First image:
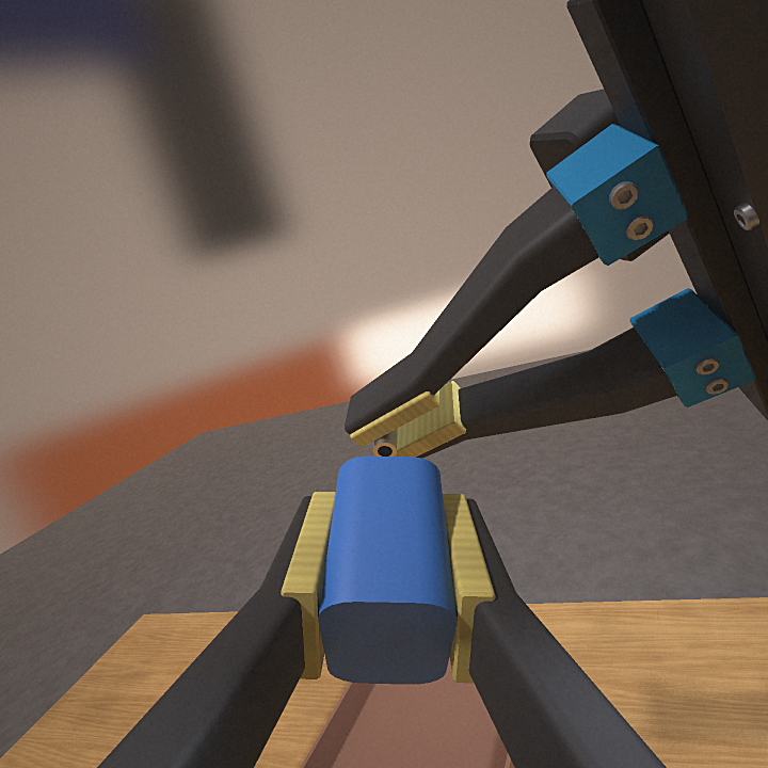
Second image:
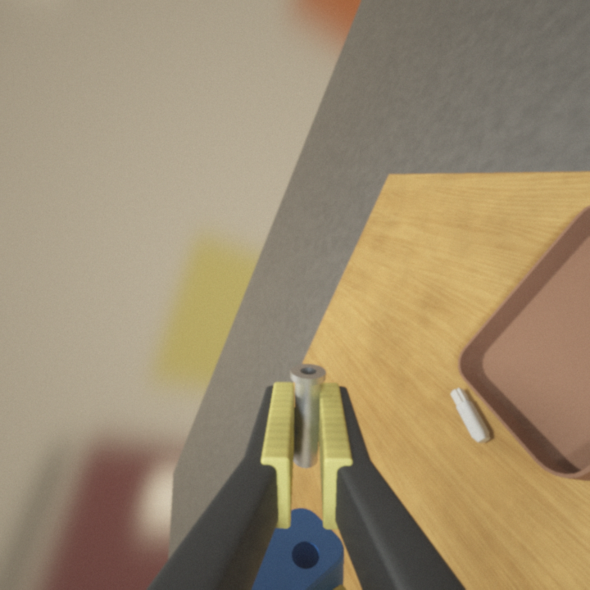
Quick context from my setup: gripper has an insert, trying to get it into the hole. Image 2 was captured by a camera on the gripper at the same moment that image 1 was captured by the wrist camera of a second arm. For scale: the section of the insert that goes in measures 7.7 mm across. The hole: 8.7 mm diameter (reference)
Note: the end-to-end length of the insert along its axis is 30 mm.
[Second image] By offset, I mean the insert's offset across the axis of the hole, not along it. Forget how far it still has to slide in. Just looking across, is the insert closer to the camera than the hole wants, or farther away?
farther away

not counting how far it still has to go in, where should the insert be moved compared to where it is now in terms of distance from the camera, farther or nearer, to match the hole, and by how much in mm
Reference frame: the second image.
nearer, 7 mm
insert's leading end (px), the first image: (384, 451)
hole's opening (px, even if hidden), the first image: (403, 515)
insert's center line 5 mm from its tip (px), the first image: (385, 440)
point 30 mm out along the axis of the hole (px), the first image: (402, 436)
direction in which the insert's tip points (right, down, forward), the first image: [-0.04, 0.57, -0.82]
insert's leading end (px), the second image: (305, 459)
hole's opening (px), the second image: (305, 554)
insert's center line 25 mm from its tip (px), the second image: (307, 385)
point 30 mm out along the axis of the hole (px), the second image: (304, 470)
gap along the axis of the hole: 28 mm
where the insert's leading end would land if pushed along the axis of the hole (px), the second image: (305, 532)
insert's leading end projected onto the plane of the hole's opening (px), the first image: (383, 526)

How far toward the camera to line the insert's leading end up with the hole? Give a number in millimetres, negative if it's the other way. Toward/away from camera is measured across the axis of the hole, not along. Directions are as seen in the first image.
5

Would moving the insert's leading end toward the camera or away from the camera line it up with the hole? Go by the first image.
toward
